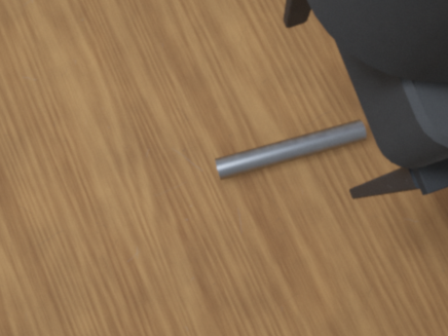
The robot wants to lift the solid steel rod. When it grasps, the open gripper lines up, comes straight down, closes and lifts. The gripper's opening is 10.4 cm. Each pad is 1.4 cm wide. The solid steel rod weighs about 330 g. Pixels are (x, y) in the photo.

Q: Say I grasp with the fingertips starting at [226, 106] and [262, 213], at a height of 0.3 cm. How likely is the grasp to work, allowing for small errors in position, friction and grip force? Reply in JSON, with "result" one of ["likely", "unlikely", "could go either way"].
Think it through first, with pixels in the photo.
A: Way in: clear.
The fingers overlap it by 1.7 cm from their tips.
Width at the pads: 2.0 cm
Once gripped, the pads press on it head-on.
Weight: about 330 g
Center of mass: [290, 149], 4.2 cm horizontally from the middle of where it's gripped
The pads can hold that.
Answer: {"result": "likely"}
